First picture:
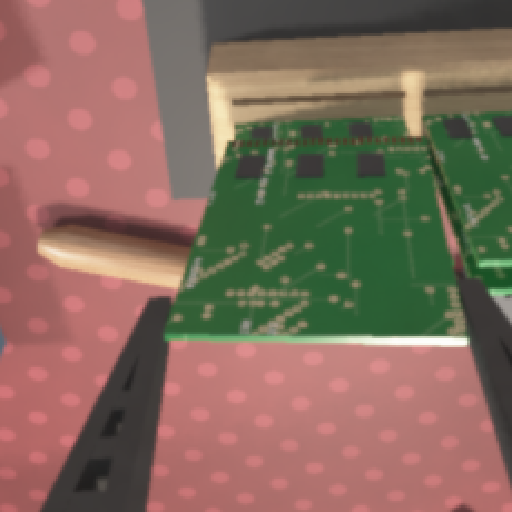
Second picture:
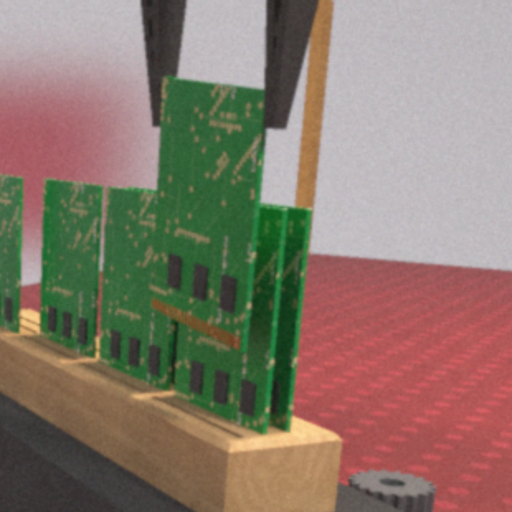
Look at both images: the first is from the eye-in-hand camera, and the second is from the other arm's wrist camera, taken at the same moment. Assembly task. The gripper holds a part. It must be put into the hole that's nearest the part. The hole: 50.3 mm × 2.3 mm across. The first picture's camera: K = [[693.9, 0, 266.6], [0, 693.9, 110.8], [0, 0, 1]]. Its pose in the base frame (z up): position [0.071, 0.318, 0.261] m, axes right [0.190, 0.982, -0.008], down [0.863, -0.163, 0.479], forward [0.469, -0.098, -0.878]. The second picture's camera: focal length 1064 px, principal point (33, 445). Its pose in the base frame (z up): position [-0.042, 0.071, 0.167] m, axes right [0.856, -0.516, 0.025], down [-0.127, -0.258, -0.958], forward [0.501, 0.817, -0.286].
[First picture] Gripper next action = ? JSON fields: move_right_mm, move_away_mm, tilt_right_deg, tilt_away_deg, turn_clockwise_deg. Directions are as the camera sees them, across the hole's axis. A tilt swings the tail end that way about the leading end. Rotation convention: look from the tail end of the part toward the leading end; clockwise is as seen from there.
{"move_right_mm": -0.1, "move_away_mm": 2.0, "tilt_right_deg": 5, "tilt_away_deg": 4, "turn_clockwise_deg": 2}
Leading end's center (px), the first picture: (324, 140)
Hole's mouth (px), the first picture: (318, 98)
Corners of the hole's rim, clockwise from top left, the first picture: (231, 98), (406, 90), (406, 97), (232, 106)
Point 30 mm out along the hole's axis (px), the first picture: (325, 153)
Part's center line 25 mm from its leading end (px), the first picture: (321, 193)
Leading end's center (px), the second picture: (195, 329)
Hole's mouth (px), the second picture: (194, 415)
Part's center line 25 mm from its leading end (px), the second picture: (201, 245)
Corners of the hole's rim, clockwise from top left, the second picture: (150, 396), (156, 396), (245, 437), (238, 437)
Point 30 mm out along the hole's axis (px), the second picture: (201, 318)
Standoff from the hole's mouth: 26.8 mm
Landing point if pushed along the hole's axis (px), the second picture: (189, 416)
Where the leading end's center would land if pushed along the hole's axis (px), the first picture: (318, 92)
